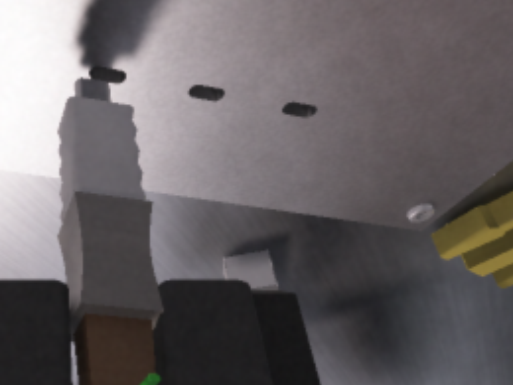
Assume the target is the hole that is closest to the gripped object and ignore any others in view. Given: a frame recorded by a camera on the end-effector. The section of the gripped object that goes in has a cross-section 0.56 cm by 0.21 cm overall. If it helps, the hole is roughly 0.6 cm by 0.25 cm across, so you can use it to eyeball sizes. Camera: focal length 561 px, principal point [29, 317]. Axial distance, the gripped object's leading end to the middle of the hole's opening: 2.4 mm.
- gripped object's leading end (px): [91, 84]
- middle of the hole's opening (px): [107, 75]
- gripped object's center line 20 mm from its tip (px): [100, 183]
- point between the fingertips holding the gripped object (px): [107, 305]
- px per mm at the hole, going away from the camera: 5.5
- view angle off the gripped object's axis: 38°
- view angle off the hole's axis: 38°
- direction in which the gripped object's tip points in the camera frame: [0.00, -0.87, 0.49]
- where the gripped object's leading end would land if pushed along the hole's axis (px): [91, 74]

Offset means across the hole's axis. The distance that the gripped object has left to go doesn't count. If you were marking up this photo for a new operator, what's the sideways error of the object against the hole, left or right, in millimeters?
Left, 2.5 mm

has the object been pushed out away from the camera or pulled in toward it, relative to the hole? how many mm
pulled in toward the camera, 0.7 mm

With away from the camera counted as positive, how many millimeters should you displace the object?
0.7 mm

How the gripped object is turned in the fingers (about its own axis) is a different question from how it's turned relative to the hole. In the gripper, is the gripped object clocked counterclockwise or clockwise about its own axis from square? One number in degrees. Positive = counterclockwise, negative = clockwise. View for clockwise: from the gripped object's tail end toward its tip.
-11

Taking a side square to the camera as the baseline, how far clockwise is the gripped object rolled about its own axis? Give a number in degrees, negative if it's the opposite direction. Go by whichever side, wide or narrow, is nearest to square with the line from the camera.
20
